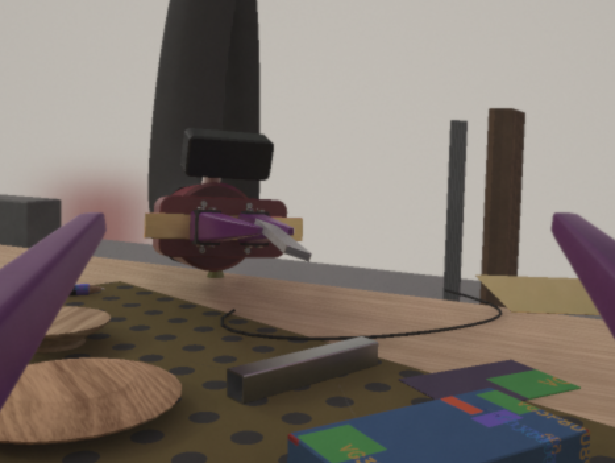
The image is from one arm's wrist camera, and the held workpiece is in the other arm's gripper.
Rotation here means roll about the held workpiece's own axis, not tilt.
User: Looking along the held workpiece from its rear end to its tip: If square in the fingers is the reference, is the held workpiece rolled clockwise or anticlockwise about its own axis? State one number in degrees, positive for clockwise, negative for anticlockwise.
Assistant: -17
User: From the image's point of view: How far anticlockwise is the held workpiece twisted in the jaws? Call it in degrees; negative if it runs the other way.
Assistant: -17
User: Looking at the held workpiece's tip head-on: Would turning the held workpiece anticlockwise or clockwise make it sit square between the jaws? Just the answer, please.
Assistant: anticlockwise
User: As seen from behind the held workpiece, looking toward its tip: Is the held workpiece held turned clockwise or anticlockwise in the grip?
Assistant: anticlockwise
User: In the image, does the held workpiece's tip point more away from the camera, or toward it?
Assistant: toward
